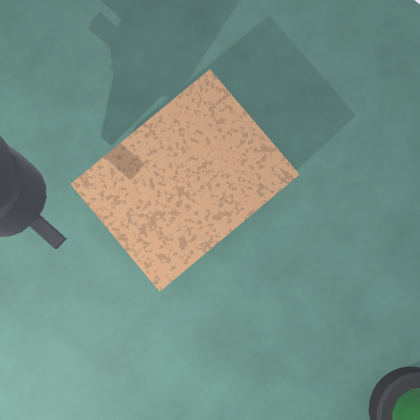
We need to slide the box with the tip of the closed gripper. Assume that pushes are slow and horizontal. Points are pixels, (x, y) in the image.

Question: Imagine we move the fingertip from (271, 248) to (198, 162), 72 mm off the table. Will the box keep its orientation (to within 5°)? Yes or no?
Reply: No
